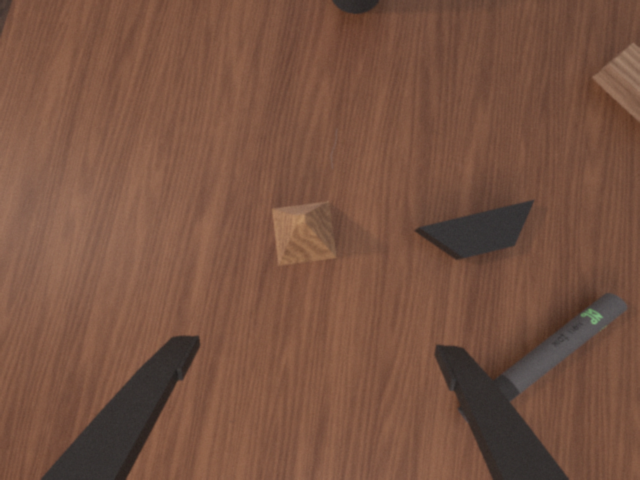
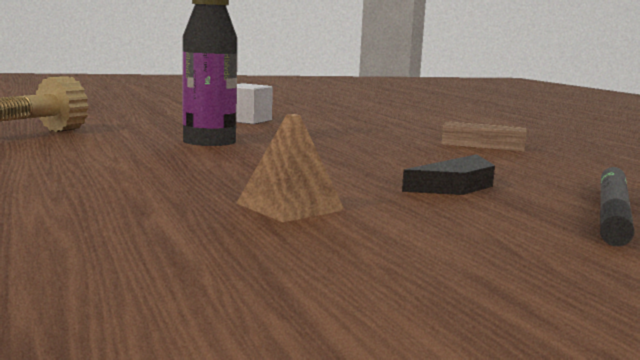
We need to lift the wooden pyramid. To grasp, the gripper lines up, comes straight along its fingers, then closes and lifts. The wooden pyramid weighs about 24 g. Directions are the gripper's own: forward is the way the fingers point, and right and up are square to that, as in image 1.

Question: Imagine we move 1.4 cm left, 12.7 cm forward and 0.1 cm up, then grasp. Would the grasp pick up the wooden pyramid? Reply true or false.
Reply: true

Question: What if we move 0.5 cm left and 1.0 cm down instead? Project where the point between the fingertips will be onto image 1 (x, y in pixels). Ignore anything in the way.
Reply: [303, 366]

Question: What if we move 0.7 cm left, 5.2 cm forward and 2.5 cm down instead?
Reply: [305, 320]

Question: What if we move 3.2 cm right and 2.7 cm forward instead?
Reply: [392, 307]

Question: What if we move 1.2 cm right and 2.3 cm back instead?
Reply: [355, 394]

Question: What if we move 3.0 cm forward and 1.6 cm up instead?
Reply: [320, 268]

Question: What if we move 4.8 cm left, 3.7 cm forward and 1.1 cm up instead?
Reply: [214, 268]
